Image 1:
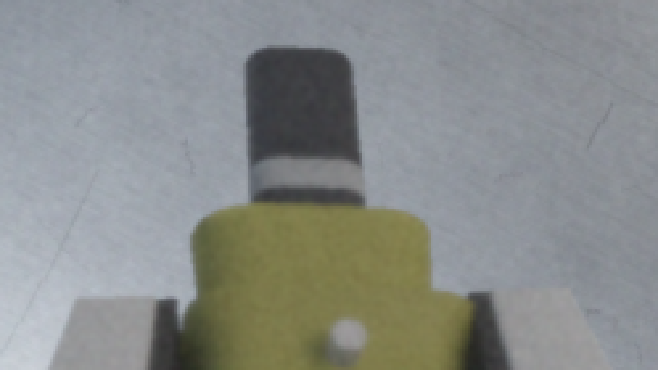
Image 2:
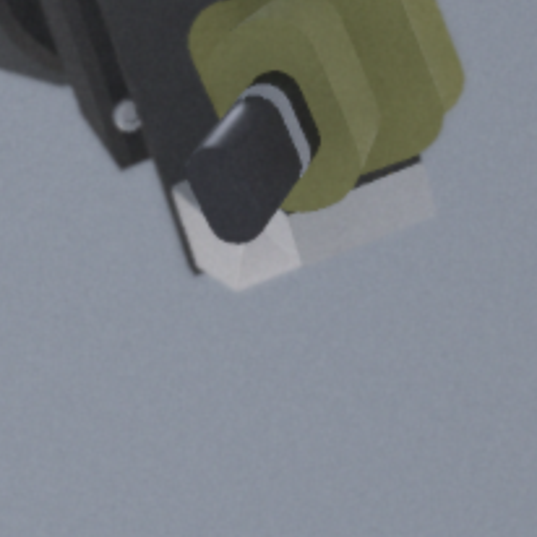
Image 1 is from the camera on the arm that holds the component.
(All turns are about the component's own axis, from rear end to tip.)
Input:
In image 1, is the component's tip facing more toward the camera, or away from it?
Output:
Away
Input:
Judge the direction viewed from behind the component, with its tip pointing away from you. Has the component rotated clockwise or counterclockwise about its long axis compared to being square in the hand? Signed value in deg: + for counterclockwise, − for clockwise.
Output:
-8.0
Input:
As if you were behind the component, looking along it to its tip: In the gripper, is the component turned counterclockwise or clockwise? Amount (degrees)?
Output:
Clockwise, 8.0 degrees
